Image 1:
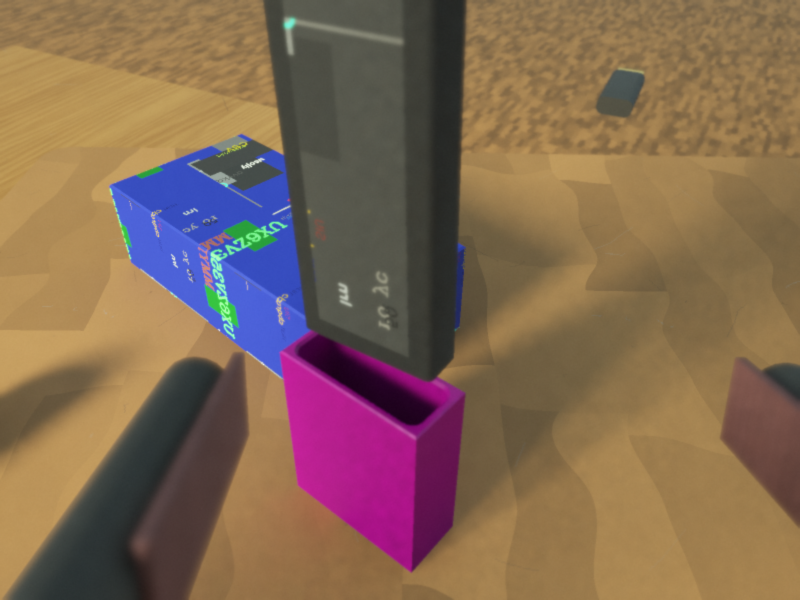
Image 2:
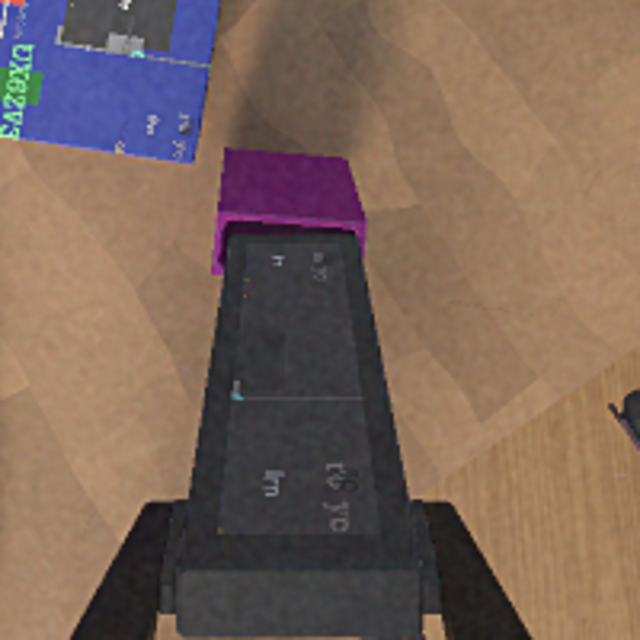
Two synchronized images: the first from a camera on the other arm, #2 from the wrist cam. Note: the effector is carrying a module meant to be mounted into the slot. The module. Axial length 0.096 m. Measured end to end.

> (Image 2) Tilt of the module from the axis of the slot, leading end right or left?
right
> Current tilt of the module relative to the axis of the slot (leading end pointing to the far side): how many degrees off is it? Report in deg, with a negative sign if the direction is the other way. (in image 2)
0
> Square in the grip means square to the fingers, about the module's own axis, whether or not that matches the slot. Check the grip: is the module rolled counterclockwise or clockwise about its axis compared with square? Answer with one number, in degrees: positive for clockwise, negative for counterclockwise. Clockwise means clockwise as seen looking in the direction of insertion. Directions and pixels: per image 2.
0
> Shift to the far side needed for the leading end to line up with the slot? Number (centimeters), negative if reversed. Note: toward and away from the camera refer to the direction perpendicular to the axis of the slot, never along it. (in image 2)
0.18
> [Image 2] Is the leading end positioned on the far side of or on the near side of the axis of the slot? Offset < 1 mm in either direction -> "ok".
near side
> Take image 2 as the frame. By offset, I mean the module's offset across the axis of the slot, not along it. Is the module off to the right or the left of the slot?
It's off to the right.
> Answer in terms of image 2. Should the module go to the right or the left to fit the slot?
It should go to the left.
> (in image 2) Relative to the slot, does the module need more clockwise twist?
Yes.
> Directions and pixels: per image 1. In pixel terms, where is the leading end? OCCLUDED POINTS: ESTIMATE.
(378, 343)
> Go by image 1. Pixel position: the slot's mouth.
(369, 370)
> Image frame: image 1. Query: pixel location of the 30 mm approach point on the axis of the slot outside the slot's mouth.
(366, 251)
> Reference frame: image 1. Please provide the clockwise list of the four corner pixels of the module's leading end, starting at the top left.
(308, 328), (333, 307), (451, 358), (429, 383)
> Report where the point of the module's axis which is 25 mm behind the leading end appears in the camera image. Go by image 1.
(372, 238)
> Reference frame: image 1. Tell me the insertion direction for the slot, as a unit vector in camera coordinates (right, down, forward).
[-0.01, 0.78, 0.63]
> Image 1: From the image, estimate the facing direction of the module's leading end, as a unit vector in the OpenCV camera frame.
[0.02, 0.79, 0.61]
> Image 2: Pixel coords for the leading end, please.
(294, 254)
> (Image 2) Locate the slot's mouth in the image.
(289, 249)
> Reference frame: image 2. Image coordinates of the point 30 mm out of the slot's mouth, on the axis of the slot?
(295, 313)
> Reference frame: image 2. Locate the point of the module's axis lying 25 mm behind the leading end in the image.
(295, 308)
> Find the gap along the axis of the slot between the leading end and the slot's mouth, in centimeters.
0.67 cm
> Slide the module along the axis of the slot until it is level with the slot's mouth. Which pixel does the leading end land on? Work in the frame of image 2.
(293, 241)
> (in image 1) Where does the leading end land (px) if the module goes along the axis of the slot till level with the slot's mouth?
(378, 366)
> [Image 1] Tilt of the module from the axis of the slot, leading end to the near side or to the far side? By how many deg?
near side, 1°
